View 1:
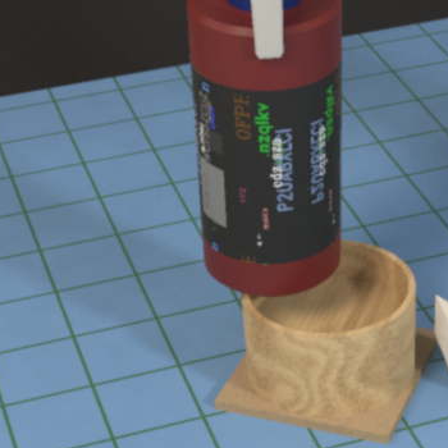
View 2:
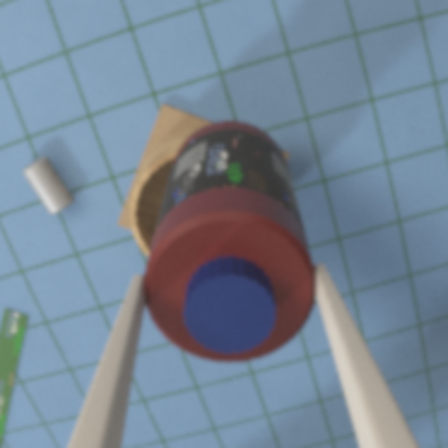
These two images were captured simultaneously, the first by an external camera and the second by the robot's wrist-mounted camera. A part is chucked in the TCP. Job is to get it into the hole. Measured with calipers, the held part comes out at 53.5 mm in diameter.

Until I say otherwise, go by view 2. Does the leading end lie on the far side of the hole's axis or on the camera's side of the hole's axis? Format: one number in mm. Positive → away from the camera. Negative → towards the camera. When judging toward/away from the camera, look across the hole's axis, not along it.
-21.0
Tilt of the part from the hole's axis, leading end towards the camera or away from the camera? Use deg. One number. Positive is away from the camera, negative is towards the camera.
-1
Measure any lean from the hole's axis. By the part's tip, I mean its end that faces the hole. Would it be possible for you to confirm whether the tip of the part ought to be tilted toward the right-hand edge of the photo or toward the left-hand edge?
It ought to be tilted toward the left-hand edge.
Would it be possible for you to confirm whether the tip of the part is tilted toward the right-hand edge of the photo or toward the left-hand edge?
It is tilted toward the right-hand edge.
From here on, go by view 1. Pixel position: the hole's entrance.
(328, 286)
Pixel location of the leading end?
(272, 259)
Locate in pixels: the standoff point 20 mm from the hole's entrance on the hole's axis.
(326, 242)
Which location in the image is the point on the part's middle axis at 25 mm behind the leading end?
(270, 205)
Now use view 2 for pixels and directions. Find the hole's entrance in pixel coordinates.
(200, 215)
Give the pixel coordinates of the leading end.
(230, 176)
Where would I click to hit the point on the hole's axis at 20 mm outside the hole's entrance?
(199, 232)
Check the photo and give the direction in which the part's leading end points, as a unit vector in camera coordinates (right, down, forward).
[0.00, -0.43, 0.90]
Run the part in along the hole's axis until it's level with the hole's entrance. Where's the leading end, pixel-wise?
(229, 173)
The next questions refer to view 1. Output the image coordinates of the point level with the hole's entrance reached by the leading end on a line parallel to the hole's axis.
(273, 268)
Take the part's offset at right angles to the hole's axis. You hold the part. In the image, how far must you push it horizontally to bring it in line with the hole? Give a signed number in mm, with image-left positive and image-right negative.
-21.2 mm
